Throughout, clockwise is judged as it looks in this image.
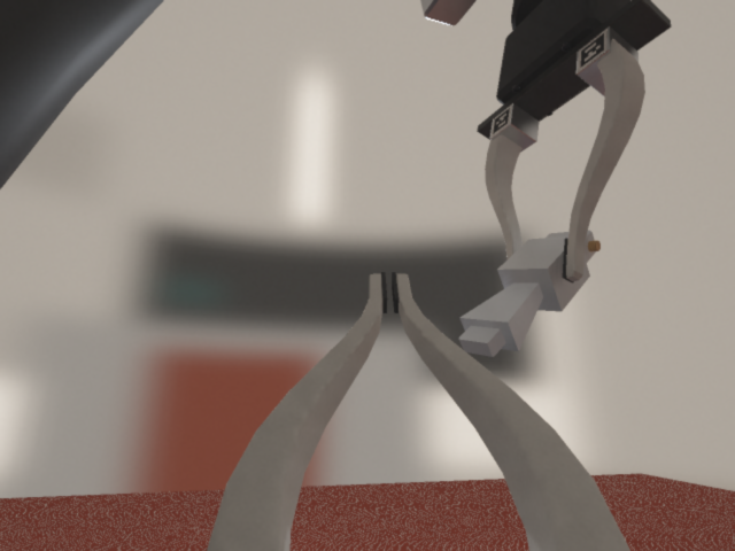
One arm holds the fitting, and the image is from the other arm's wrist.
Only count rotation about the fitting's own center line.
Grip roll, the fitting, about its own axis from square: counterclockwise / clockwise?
Clockwise
